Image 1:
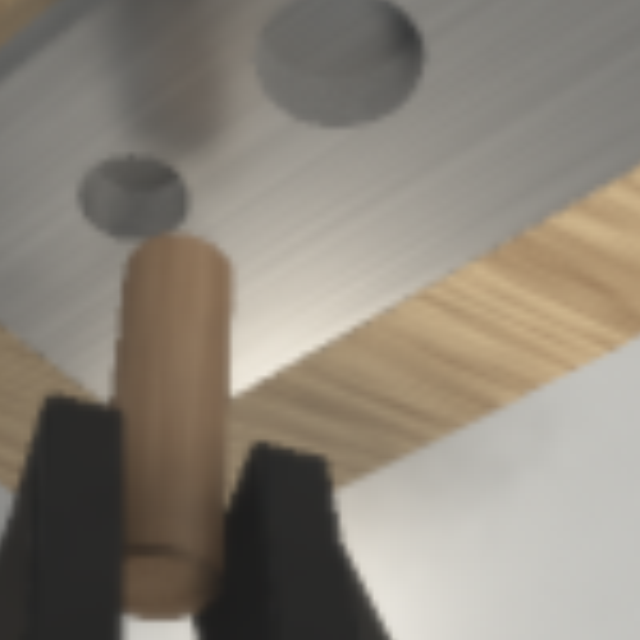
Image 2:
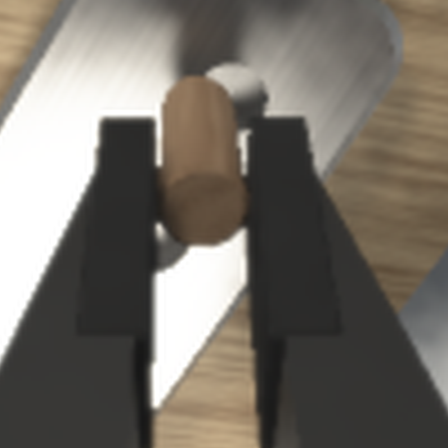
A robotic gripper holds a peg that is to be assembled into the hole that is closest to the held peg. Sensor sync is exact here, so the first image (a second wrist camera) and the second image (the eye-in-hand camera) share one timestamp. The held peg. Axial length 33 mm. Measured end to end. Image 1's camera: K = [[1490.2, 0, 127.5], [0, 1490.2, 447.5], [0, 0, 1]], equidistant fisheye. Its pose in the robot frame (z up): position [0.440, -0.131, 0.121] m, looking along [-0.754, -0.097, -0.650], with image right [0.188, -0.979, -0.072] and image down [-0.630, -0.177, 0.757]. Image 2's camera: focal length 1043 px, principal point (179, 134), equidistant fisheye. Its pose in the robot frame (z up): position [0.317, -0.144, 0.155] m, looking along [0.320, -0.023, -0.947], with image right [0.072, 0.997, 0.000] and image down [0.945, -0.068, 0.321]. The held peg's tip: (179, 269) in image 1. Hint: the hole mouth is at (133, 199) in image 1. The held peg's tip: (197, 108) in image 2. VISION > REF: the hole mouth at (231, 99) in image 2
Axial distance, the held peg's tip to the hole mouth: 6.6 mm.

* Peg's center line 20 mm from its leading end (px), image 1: (166, 449)
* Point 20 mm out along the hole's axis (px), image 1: (115, 364)
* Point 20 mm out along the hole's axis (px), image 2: (239, 149)
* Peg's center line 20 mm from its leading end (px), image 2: (200, 163)
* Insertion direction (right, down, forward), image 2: [0.00, -0.32, 0.95]
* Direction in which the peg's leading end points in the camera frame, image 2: [0.00, -0.32, 0.95]
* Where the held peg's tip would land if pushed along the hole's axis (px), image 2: (196, 94)
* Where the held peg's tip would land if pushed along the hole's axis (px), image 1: (182, 218)

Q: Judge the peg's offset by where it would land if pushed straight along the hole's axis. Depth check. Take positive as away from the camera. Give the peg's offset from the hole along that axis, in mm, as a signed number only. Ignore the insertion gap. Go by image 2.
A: -1.3

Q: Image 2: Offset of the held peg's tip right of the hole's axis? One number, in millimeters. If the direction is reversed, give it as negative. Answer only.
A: -4.5

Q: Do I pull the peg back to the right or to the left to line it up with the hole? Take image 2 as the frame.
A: right

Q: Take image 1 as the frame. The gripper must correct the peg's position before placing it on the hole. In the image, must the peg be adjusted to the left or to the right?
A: To the left

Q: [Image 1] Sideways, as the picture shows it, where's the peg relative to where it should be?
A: Too far right
